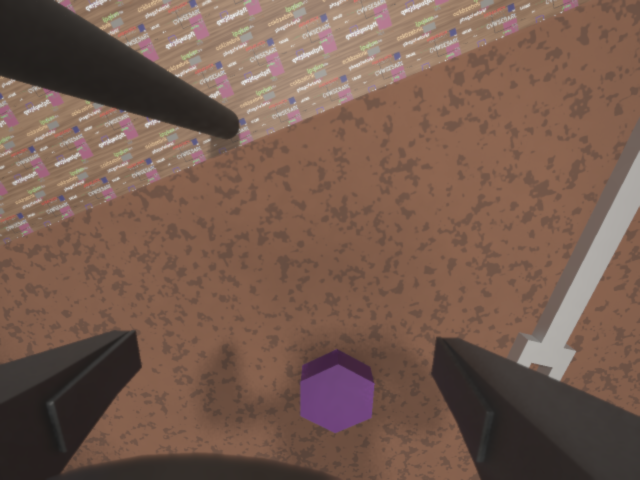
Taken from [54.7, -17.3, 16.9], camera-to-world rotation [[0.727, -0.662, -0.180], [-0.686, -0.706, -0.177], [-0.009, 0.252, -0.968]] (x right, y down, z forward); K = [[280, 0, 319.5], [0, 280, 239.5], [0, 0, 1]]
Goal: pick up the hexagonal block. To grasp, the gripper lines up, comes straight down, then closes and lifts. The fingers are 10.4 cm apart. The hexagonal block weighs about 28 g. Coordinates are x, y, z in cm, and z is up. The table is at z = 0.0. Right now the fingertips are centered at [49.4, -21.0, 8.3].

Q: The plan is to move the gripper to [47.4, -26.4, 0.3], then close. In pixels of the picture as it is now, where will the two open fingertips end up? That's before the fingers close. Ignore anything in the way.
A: [260, 342] and [413, 346]

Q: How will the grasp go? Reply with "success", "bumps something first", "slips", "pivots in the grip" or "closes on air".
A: slips
